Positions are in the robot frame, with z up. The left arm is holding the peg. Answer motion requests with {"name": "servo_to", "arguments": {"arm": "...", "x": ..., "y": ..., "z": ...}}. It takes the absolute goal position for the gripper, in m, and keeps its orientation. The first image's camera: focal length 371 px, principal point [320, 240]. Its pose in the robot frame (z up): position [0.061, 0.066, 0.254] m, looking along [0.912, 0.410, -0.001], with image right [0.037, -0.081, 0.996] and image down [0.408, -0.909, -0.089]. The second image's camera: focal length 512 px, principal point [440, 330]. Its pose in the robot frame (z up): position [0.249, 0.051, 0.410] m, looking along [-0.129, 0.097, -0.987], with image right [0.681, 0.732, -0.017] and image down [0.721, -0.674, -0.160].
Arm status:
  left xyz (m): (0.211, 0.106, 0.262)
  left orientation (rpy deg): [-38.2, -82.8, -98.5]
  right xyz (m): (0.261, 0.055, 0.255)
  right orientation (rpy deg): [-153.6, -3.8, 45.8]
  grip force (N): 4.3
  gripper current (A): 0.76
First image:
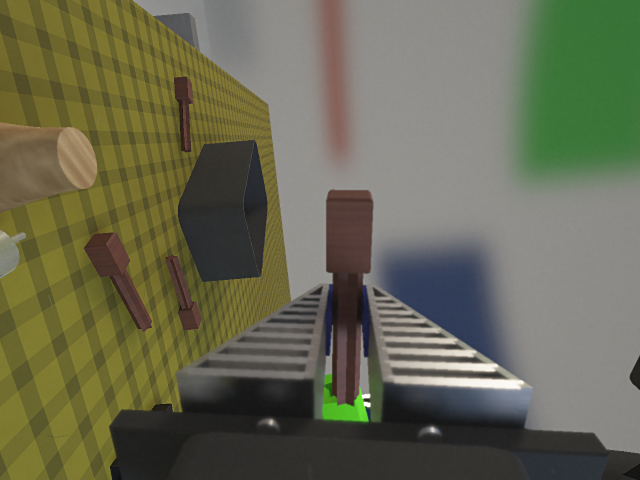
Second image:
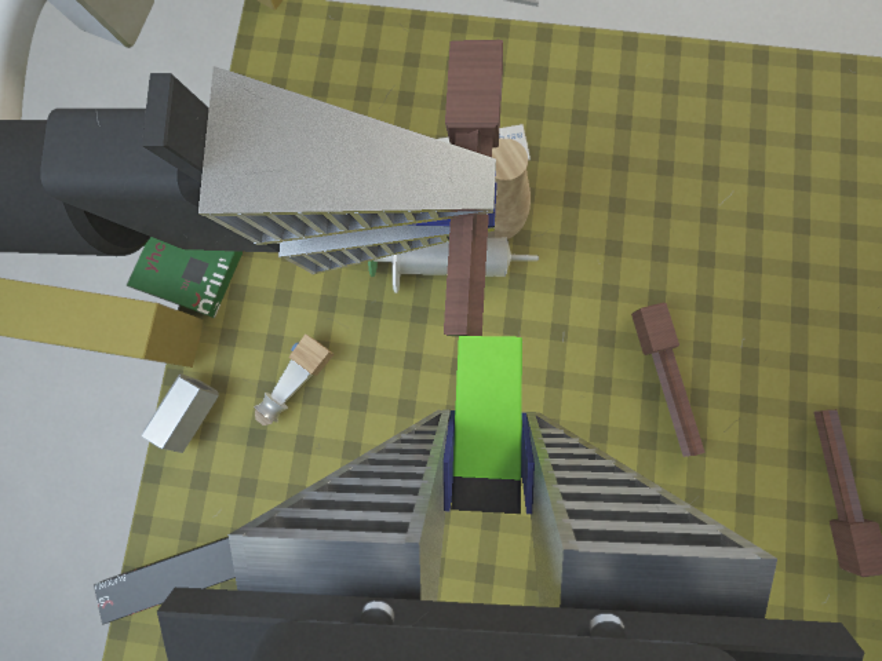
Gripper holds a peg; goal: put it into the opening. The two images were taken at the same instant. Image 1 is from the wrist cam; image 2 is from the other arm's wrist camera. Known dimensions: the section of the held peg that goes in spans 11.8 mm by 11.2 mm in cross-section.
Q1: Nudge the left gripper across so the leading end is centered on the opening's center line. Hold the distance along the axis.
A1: {"name": "servo_to", "arguments": {"arm": "left", "x": 0.218, "y": 0.112, "z": 0.259}}
